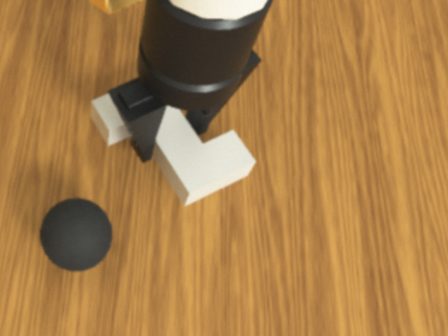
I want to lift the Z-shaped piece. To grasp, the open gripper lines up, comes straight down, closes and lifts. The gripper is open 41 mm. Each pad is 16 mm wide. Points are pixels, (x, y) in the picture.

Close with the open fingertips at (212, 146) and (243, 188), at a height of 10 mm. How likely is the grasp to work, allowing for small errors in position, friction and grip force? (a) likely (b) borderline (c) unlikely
b
